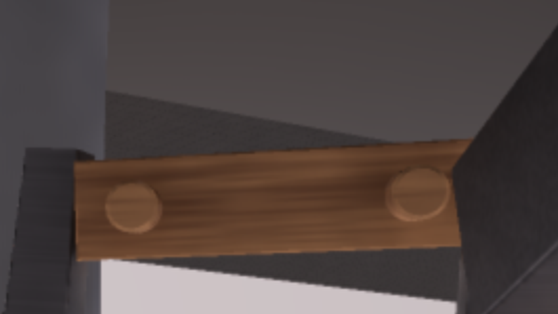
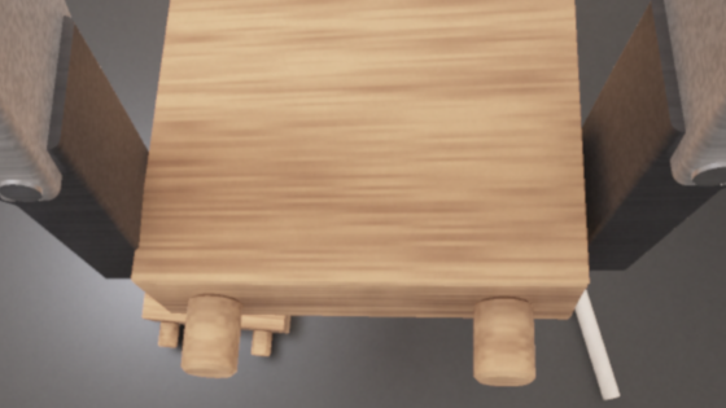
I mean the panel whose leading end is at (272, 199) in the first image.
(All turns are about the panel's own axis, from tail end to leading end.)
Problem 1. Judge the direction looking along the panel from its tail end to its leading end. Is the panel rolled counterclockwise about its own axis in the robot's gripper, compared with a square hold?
No
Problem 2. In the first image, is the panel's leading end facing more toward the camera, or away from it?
Toward
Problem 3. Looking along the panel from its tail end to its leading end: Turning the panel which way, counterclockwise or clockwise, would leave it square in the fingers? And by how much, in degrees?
Counterclockwise, 6°
